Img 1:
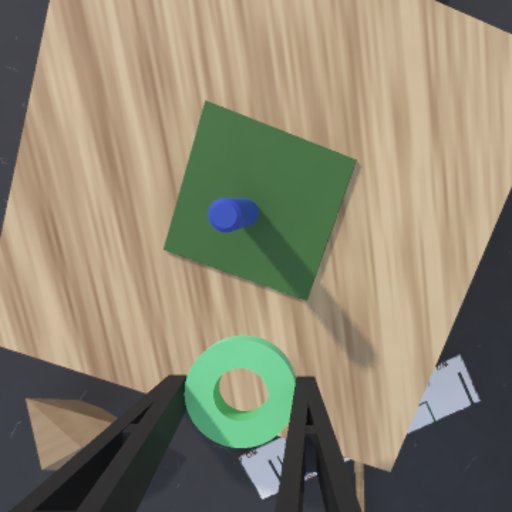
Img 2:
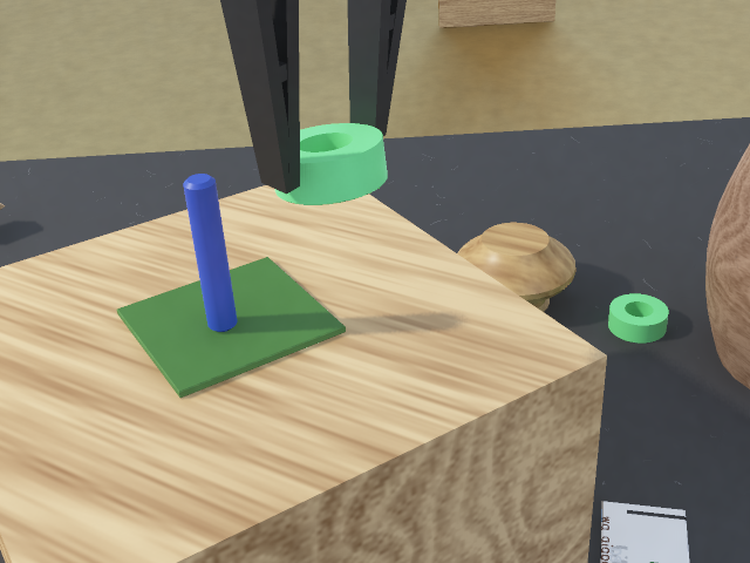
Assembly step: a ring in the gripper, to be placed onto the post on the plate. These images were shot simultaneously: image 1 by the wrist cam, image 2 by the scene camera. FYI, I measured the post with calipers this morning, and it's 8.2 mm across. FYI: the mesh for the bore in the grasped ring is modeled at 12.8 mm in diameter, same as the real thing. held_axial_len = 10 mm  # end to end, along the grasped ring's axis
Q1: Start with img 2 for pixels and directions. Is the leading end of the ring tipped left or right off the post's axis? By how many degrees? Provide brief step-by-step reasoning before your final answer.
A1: Leading end at [331, 183]
10 mm back along its center line: [325, 142]
If it were straight, that would be at [328, 143]
The difference has a component of 2.5 px left
At about 4.42 px/mm, that's 2.5 / 4.42 = 0.6 mm
Its back end leans asin(0.6 / 10) = 3° that way, so its leading end points right
So: right, 3°
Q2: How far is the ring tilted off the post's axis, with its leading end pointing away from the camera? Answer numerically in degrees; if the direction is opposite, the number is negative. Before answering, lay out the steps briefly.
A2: Leading end at [331, 183]
10 mm back along its center line: [325, 142]
If it were straight, that would be at [328, 143]
The difference has a component of 1.7 px away from the camera
At about 1.82 px/mm, that's 1.7 / 1.82 = 0.9 mm
Its back end leans asin(0.9 / 10) = 5° that way, so its leading end points toward the camera
So: -5
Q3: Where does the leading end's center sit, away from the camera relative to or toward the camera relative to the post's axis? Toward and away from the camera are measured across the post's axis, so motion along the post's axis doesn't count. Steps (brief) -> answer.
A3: Leading end at [331, 183], post at [198, 178]
Gap along the axis ≈ 7.8 mm
Pushed straight on, it lands at [333, 213]
Its miss has a component of 49.6 px toward the camera
Scale that way ≈ 1.81 px/mm
Offset = 49.6 / 1.81 = 27.4 mm
So: toward
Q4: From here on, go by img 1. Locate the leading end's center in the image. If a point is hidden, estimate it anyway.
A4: [244, 386]
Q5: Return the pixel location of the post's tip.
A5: [224, 215]
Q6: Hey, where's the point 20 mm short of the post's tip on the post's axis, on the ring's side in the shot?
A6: [209, 217]
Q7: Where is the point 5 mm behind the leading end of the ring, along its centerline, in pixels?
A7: [242, 390]
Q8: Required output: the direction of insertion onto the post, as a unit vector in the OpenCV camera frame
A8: [-0.04, -0.28, 0.96]
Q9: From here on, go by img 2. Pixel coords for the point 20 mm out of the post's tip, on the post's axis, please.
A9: [186, 104]
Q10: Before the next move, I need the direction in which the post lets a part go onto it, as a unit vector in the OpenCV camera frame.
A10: [0.05, 0.85, 0.53]
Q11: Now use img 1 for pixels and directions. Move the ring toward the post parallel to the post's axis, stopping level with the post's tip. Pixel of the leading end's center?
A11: [248, 377]
